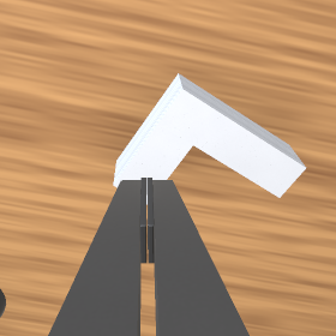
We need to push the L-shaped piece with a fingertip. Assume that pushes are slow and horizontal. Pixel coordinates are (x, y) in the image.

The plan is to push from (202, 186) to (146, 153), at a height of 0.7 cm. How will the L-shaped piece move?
It slides, and turns clockwise by about 25° (seen from above).

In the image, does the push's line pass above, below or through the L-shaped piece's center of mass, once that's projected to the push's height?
Below it

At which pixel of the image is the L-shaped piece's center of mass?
(201, 141)

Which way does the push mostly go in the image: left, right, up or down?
left
